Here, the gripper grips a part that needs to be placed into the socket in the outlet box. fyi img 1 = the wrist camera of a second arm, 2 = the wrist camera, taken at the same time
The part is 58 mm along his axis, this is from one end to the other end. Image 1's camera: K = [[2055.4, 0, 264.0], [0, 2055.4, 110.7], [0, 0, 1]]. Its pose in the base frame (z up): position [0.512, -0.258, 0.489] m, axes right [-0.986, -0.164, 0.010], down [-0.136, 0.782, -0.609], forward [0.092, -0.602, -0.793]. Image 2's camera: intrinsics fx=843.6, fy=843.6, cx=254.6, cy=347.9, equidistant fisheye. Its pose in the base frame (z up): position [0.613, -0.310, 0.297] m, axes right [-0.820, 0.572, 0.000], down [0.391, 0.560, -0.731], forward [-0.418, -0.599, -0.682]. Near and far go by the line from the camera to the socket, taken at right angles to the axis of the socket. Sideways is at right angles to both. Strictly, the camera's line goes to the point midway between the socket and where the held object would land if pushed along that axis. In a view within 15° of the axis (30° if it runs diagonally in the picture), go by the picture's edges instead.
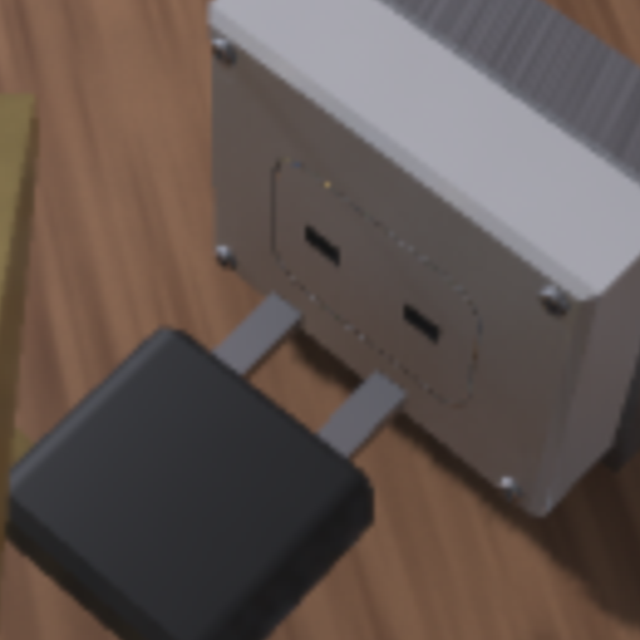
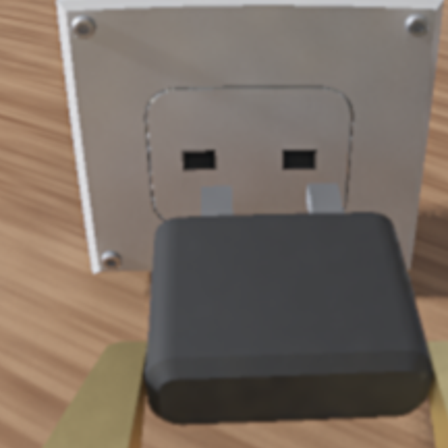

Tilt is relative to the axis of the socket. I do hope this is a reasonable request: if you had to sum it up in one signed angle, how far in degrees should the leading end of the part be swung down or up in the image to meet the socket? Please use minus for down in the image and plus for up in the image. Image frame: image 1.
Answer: -3°

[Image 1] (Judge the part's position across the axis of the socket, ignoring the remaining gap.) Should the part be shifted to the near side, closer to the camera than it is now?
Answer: No
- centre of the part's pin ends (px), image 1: (340, 346)
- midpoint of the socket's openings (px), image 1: (371, 284)
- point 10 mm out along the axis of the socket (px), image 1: (330, 321)
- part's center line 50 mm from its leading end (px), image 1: (125, 563)
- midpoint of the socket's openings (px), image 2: (249, 159)
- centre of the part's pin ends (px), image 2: (269, 191)
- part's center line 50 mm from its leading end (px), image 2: (287, 363)
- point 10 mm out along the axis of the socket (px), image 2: (249, 183)
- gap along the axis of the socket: 12.1 mm
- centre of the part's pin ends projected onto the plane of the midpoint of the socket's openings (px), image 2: (267, 162)
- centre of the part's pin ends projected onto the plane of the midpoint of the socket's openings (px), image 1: (389, 300)
